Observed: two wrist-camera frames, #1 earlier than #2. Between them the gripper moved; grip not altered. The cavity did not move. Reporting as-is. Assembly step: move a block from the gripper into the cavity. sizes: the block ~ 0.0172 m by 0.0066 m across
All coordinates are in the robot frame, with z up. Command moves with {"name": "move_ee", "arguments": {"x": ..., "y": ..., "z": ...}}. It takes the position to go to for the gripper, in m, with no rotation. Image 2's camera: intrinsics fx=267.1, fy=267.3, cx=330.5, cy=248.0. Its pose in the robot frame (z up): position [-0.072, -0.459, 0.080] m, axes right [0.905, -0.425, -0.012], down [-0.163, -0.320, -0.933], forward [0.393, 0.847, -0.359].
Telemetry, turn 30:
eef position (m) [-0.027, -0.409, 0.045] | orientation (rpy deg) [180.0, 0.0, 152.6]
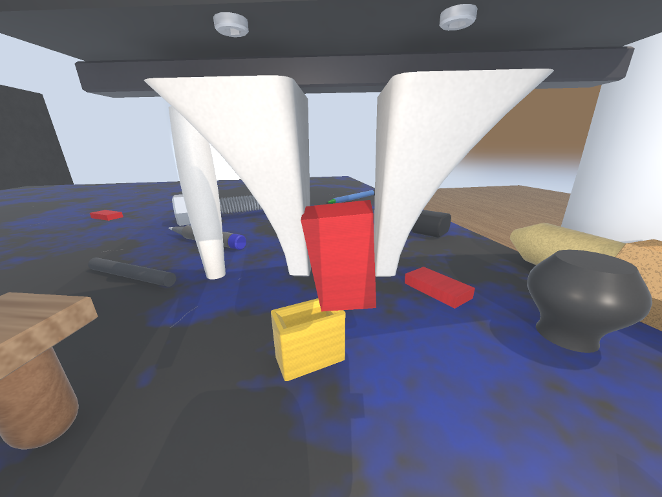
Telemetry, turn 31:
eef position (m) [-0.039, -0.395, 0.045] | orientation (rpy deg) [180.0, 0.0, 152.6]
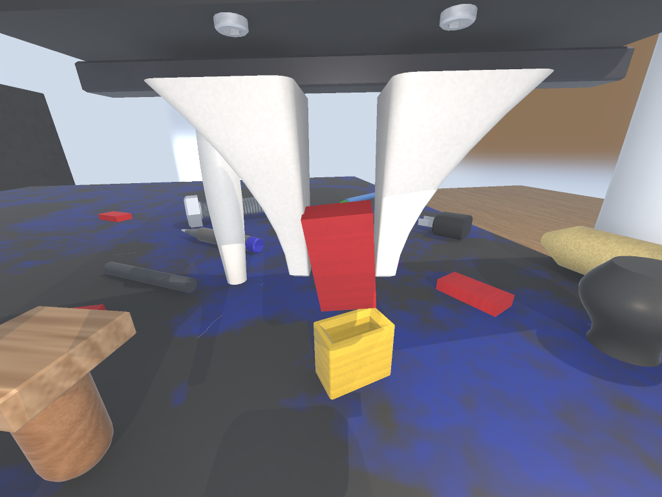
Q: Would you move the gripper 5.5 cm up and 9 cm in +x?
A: {"name": "move_ee", "arguments": {"x": 0.051, "y": -0.395, "z": 0.100}}

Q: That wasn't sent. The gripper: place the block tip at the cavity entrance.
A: {"name": "move_ee", "arguments": {"x": -0.035, "y": -0.393, "z": 0.034}}
